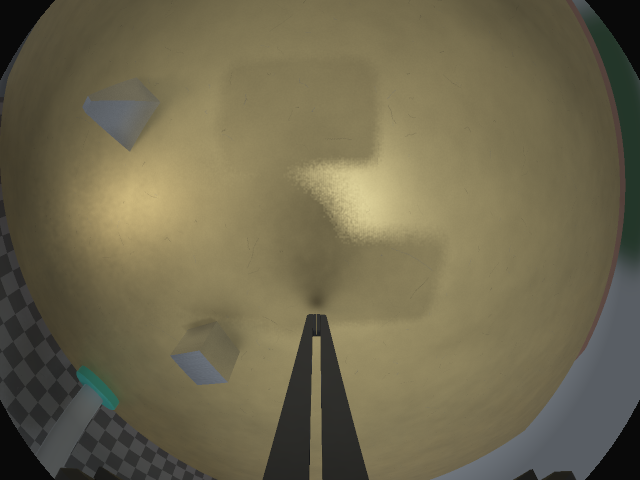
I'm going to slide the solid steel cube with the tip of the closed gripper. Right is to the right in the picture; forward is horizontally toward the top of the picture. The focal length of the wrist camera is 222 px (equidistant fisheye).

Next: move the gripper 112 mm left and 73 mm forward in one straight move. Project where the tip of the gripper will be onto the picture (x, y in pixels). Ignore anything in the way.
[125, 192]

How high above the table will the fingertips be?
5 mm

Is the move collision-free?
Yes.

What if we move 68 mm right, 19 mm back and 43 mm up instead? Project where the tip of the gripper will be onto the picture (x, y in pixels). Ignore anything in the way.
[452, 385]
